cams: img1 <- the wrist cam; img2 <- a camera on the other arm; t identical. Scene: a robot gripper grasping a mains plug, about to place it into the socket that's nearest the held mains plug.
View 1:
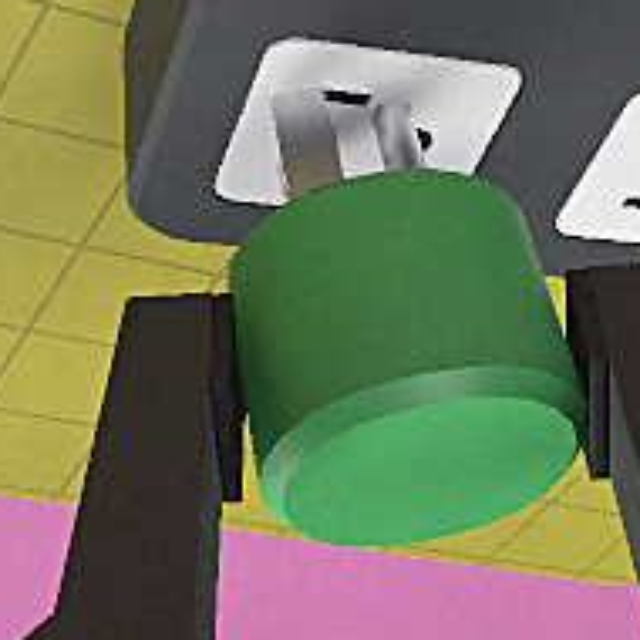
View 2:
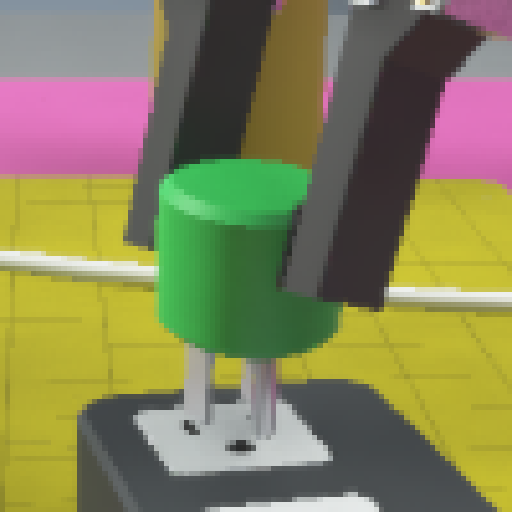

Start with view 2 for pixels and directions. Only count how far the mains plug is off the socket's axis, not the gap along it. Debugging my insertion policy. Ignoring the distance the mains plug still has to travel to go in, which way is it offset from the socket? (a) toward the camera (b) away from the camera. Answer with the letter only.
b

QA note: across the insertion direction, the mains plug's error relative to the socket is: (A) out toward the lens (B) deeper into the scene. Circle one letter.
B

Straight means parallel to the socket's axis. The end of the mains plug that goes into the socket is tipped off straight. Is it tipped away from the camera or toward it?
away

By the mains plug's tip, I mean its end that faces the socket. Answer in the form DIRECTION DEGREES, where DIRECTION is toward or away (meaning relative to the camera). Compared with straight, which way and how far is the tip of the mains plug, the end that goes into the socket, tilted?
away 4

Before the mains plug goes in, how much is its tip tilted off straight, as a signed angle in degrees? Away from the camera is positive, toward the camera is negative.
+4°

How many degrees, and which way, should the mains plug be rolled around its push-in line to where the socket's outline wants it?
20° clockwise.

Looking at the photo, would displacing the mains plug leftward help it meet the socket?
Yes

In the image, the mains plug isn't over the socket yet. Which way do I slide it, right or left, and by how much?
Left, 2.0 mm
